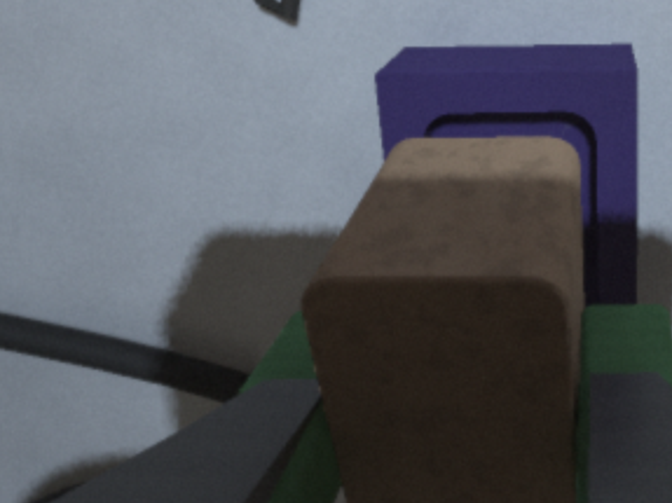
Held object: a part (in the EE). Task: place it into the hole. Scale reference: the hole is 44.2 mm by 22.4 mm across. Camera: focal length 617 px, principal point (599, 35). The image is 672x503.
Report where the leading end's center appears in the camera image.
(496, 293)
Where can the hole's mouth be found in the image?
(516, 264)
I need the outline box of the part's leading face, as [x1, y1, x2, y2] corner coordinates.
[385, 135, 587, 421]
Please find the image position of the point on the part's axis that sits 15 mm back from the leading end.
(470, 409)
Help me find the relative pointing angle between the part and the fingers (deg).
6°
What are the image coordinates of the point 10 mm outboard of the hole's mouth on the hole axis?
(506, 314)
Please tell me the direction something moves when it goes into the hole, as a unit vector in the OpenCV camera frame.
[-0.01, -0.25, 0.97]
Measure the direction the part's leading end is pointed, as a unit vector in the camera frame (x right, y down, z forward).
[0.01, -0.35, 0.94]
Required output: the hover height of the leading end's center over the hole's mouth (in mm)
10 mm
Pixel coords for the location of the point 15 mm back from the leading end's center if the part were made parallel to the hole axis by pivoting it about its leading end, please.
(472, 395)
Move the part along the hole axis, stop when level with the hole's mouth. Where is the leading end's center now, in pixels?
(507, 244)
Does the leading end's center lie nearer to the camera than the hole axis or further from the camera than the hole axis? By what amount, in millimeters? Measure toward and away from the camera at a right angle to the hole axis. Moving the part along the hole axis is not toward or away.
Nearer, 3 mm
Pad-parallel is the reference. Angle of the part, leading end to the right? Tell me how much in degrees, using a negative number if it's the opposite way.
1
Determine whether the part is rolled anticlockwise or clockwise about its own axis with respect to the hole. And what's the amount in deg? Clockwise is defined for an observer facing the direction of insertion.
0°
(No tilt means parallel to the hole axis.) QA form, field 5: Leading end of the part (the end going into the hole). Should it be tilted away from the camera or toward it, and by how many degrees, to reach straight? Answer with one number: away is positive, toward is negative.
6°
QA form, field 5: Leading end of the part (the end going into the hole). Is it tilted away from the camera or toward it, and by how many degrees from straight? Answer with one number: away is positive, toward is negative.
-6°
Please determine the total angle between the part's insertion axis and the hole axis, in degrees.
6°
